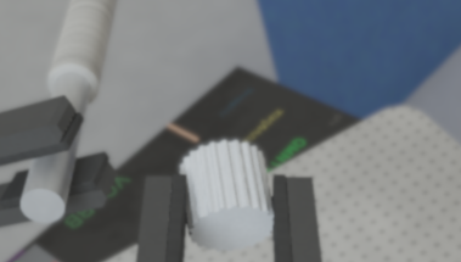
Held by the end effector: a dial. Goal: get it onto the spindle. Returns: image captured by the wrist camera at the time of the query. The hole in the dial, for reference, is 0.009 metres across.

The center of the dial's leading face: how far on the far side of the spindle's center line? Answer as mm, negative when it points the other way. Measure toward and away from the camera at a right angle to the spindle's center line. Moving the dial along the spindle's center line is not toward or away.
-18.9

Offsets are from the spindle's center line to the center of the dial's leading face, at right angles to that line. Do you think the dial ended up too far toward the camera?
Yes

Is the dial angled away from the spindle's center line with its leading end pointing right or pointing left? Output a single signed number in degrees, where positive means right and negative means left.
-11

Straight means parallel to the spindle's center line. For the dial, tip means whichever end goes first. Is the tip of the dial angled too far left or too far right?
Too far left

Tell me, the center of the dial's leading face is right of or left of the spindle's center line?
right

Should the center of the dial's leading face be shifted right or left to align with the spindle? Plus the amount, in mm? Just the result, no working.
left, 32.7 mm

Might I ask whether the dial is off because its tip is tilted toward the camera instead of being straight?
Yes

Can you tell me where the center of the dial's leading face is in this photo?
(222, 165)

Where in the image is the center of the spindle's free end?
(42, 206)

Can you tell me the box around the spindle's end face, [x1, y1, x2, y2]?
[20, 188, 64, 223]

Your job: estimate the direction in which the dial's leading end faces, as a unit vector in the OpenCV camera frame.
[-0.14, -0.81, 0.57]

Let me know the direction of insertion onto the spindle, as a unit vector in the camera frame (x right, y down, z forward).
[0.00, -0.58, 0.82]

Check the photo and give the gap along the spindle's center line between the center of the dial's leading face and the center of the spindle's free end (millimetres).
4.1 mm

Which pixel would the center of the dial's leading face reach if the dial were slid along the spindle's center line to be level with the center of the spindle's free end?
(222, 152)
